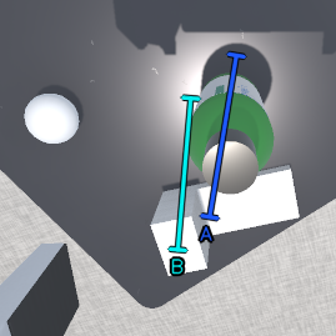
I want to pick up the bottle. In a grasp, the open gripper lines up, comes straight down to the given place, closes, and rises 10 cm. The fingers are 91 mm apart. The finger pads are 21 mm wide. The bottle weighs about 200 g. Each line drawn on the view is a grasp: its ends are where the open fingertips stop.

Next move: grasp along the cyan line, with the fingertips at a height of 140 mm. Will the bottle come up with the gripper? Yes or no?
No
